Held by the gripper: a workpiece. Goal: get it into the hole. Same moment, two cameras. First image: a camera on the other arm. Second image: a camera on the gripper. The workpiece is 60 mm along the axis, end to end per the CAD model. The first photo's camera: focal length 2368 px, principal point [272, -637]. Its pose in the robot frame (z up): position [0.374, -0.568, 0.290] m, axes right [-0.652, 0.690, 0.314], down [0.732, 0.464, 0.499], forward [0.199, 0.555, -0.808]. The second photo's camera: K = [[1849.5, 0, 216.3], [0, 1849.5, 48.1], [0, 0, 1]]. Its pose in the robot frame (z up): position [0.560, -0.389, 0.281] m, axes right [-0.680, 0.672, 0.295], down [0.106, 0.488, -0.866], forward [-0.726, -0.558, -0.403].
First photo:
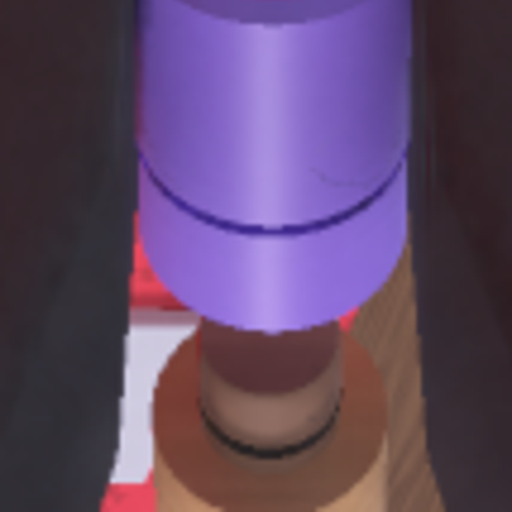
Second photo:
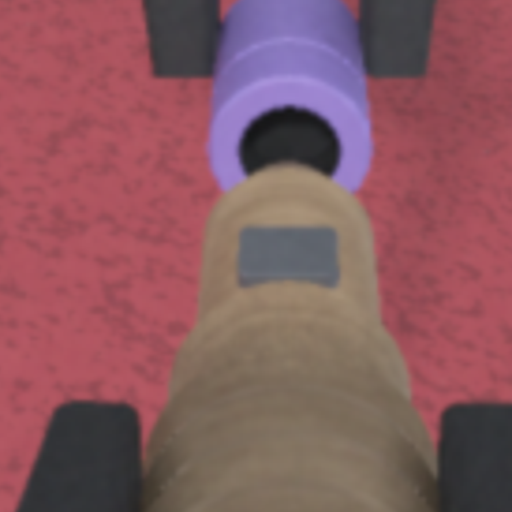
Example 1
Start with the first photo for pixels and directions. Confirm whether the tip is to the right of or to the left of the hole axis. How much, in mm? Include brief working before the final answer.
Tip at [269, 333], hole at [272, 220]
Gap along the axis ≈ 9.8 mm
Pushed straight in, it lands at [269, 220]
Its miss has a component of 3.4 px to the left
Scale that way ≈ 18.05 px/mm
Offset = 3.4 / 18.05 = 0.2 mm
So: 0.2 mm left
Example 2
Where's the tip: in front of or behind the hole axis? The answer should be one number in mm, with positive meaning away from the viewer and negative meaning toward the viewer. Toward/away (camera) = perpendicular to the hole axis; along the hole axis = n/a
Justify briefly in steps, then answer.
The first photo: tip at [269, 333], hole at [272, 220]
The second photo: tip at [287, 203], hole at [289, 151]
Let g be the gap along the axis, d the offset away from the first photo's camera, and s the offset to the right in the first photo
s ≈ -0.2 mm
In the first photo it looks 6.1 mm out along the axis: 0.63 g - 0.78 d = 6.1
In the second photo it looks 4.4 mm out along the axis: 0.46 g + 0.89 d = 4.4
Solving: g = 9.6 mm, d = 0.0 mm
So: 0.0
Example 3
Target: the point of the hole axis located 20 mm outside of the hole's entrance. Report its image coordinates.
[272, 442]
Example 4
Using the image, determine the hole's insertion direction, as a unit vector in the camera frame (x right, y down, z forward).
[0.00, -0.85, -0.52]
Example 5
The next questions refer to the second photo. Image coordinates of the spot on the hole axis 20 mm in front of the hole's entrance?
[290, 265]
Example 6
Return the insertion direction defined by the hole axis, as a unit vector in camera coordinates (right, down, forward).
[0.03, -0.41, 0.91]
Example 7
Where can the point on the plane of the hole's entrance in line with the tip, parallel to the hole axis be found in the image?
[287, 151]
